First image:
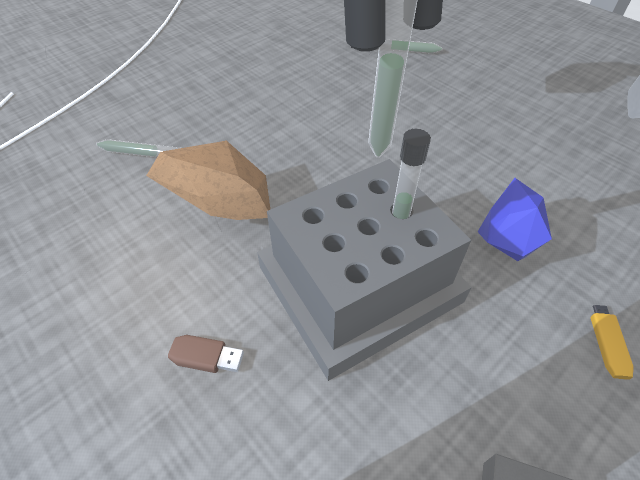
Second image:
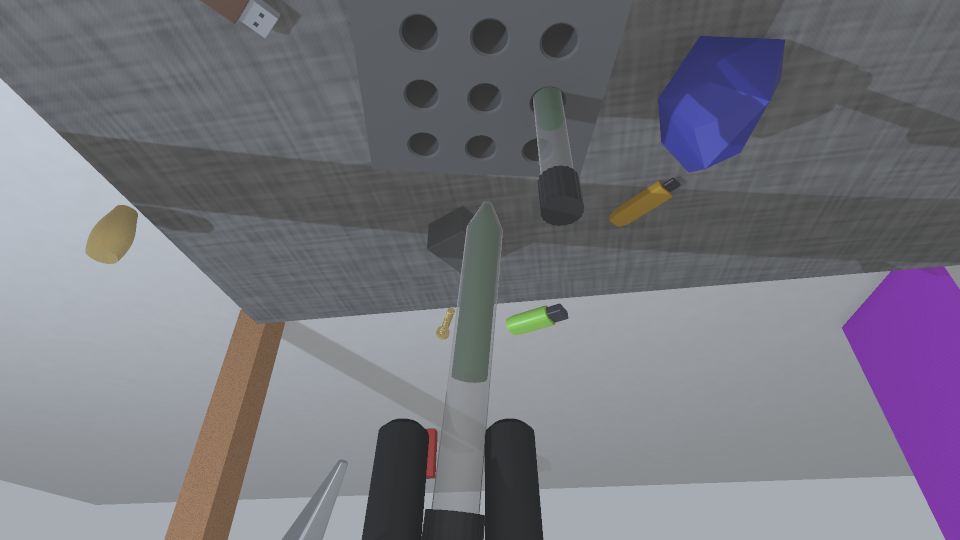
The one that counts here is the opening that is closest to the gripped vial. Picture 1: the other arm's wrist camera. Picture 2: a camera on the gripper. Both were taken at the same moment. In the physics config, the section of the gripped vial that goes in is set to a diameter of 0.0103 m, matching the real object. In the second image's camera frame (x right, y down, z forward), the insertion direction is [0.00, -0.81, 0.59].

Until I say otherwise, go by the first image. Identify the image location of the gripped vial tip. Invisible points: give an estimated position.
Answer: [378, 155]
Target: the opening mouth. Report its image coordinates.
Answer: [368, 226]
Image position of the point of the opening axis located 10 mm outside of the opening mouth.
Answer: [370, 214]
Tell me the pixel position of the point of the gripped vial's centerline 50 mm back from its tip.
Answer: [391, 65]
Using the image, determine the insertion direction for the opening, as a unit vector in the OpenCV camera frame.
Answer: [0.02, 0.63, 0.78]
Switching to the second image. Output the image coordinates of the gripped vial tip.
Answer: [487, 203]
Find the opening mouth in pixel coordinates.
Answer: [485, 99]
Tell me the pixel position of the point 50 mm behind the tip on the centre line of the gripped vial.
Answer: [470, 368]
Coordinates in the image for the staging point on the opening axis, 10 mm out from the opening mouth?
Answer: [485, 117]
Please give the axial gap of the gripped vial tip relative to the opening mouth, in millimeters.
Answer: 50.6 mm
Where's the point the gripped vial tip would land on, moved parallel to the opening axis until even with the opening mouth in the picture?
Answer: [486, 98]
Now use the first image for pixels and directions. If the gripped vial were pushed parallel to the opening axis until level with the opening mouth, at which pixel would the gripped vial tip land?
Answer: [369, 225]
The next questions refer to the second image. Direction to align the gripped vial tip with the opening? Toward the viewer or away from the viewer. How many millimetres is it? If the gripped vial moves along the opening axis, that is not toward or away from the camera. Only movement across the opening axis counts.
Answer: away, 0.2 mm
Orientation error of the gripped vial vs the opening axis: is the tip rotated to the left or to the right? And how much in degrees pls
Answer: right, 5°
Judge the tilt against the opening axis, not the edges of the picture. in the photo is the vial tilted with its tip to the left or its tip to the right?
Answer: right
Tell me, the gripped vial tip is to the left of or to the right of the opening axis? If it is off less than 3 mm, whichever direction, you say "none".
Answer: none
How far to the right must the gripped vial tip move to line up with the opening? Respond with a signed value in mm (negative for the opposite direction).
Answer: -0.3
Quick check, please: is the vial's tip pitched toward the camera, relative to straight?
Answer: Yes
